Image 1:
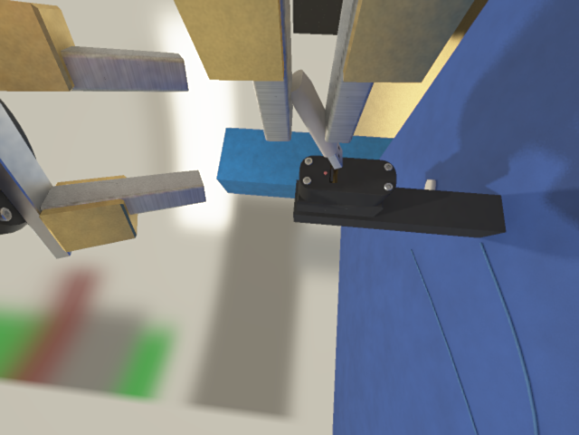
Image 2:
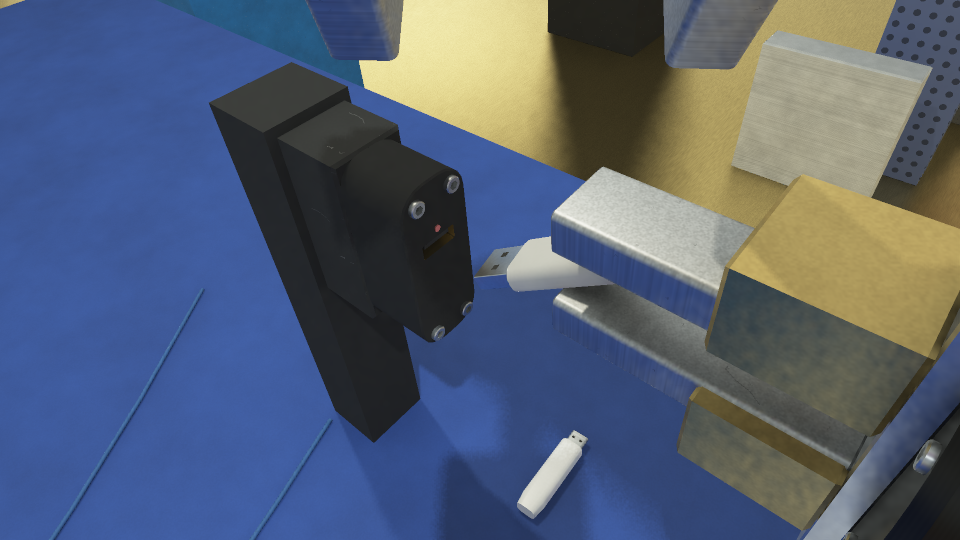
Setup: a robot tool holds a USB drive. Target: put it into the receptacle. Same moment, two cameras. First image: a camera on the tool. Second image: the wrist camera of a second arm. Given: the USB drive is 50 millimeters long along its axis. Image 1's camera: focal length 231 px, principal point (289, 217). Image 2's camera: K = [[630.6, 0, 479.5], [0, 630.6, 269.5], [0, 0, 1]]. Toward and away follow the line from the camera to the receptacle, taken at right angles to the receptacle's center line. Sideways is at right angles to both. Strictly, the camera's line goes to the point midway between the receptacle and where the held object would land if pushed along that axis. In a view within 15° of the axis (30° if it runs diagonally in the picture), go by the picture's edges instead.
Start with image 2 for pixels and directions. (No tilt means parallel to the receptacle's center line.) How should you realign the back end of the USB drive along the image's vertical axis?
Tilt it down
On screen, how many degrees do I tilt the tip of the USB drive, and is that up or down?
26°, up
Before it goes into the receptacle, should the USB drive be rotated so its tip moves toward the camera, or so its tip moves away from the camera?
It should be rotated so its tip moves toward the camera.
